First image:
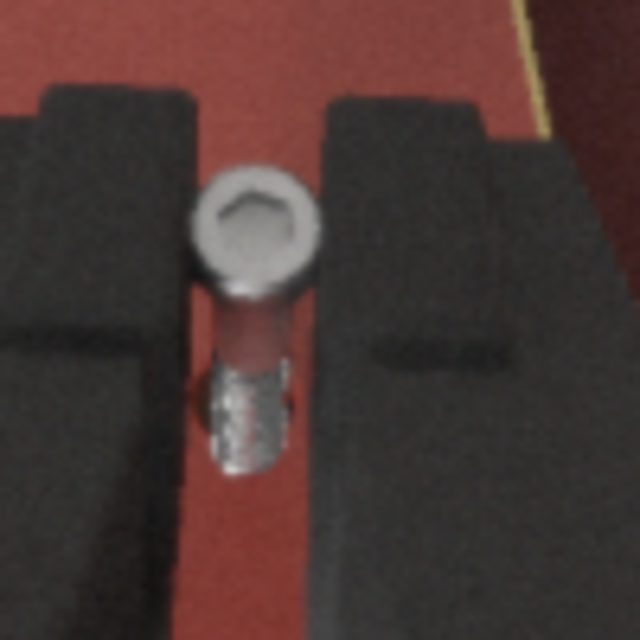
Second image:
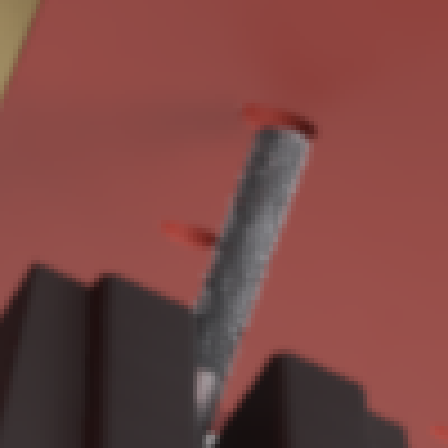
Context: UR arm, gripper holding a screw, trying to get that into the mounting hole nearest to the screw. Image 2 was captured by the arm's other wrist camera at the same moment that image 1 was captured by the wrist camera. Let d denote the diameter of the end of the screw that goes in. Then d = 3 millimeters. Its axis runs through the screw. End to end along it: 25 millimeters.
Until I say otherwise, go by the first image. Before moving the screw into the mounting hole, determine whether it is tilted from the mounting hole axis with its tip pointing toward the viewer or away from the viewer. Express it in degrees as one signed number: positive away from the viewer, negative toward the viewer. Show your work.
If it were straight, the screw would be seen about 16° from end-on
It's seen about 16° from end-on
Its back end leans 16 - 16 = 0°
=> 0

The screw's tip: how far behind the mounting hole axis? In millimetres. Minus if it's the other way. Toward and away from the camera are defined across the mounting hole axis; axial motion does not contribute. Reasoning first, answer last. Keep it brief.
The first image: tip at [247, 441], mounting hole at [245, 396]
The second image: tip at [283, 137], mounting hole at [277, 122]
Let g be the gap along the axis, d the offset away from the first image's camera, and s the offset to the right in the first image
s ≈ -0.1 mm
In the first image it looks -1.8 mm out along the axis: 0.29 g + 0.96 d = -1.8
In the second image it looks 0.6 mm out along the axis: 0.94 g + 0.32 d - 0.06 s = 0.6
Solving: g = 1.4 mm, d = -2.3 mm
=> -2.3

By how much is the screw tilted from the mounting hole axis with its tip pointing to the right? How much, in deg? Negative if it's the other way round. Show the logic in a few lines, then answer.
Tip at [247, 441]
20 mm back along its center line: [254, 279]
If it were straight, that would be at [233, 277]
The difference has a component of 20.1 px to the right
At about 29.3 px/mm, that's 20.1 / 29.3 = 0.7 mm
Its back end leans asin(0.7 / 20) = 2° that way, so its tip points to the left
=> -2
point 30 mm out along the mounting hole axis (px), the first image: [223, 119]
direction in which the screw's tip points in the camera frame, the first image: [-0.01, 0.37, 0.93]
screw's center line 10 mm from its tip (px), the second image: [222, 310]
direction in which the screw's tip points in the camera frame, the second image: [0.32, -0.90, 0.30]
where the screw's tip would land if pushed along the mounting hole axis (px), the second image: [291, 111]
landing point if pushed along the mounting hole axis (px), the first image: [247, 451]
